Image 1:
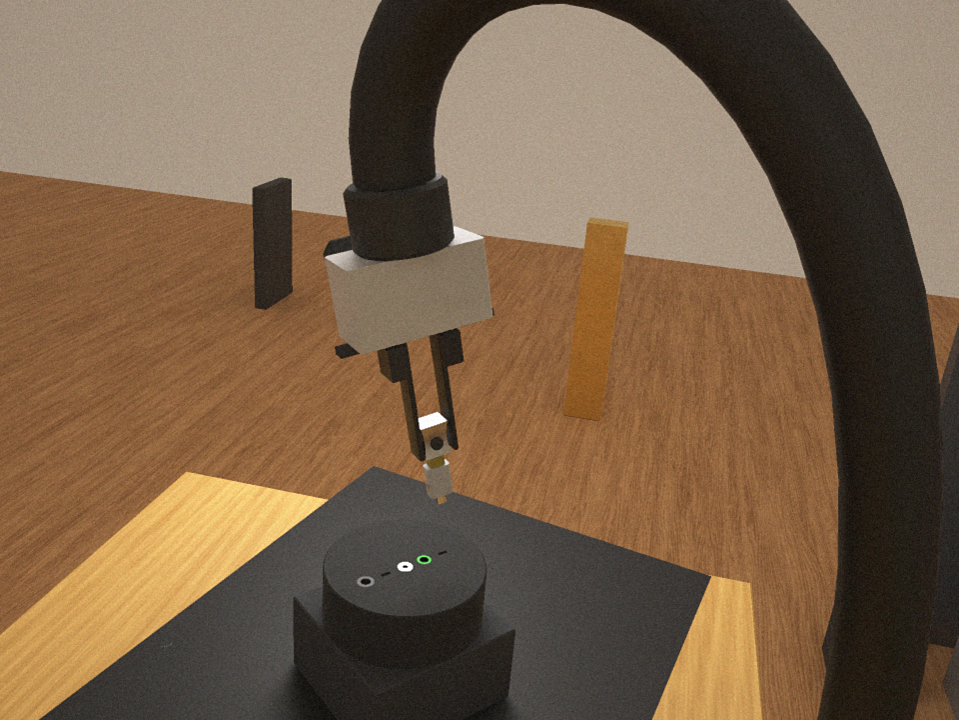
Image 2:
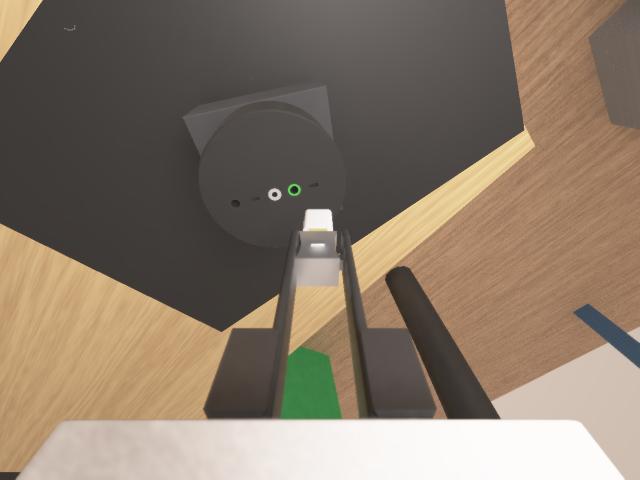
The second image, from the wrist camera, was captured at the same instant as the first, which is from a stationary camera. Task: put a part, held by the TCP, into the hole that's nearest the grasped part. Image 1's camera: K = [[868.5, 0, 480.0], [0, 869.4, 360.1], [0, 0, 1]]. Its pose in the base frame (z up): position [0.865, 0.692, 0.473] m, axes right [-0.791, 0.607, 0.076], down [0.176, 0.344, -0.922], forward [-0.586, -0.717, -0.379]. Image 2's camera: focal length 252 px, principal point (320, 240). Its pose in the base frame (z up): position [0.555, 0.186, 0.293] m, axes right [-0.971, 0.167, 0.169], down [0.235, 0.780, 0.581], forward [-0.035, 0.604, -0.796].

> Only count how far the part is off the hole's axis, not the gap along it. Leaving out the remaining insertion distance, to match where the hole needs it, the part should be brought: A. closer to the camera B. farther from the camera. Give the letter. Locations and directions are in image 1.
B
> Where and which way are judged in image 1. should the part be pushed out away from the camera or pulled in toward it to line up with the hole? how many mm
pushed out away from the camera, 1.3 mm
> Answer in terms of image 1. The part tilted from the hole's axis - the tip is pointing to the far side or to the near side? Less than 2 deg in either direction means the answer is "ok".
ok
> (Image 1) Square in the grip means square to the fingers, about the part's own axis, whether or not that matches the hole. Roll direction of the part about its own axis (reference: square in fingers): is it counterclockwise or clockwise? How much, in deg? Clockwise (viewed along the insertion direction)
Unclear from this view: somewhere between 9 deg clockwise and 19 deg counterclockwise. I'd look again from closer, or from another side.
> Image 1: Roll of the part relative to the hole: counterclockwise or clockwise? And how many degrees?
Can't tell exactly from this view: probably between 27 deg clockwise and 1 deg counterclockwise. A closer look or another angle would help.
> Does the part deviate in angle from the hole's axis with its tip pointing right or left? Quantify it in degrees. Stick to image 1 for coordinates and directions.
11 deg right
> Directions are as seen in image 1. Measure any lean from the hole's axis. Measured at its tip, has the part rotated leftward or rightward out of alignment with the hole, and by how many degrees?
Rightward, 11°
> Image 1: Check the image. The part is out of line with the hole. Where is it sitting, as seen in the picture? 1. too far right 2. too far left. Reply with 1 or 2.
2
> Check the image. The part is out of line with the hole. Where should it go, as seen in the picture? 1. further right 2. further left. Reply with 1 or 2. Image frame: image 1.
1
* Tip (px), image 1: (441, 502)
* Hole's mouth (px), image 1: (442, 552)
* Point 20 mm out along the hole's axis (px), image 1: (444, 529)
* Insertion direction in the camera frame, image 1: [-0.08, 0.92, 0.38]
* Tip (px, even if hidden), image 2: (318, 211)
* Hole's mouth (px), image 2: (313, 185)
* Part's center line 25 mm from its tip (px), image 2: (318, 230)
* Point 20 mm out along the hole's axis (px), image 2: (317, 196)
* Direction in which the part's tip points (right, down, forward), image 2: [0.00, -0.52, 0.85]
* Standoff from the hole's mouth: 43.0 mm
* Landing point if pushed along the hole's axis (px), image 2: (309, 185)
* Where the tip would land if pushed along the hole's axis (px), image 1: (438, 553)
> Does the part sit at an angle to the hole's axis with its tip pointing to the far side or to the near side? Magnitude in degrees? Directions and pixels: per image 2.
7 deg to the far side
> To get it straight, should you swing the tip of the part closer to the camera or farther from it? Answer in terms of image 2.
closer
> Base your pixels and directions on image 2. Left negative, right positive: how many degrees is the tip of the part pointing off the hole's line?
8°
